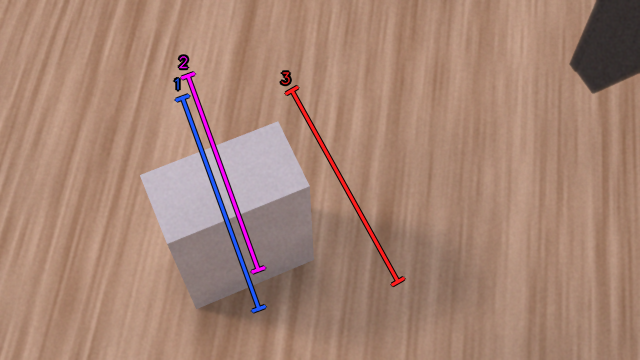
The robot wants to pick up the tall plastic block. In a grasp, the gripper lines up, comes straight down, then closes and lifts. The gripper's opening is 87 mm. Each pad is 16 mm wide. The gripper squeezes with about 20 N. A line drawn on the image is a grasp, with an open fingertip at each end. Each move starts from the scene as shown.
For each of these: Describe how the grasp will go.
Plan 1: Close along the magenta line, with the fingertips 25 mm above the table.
It's held firmly, and lifts cleanly.
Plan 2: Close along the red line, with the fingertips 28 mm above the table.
The fingers miss it, and close on air.
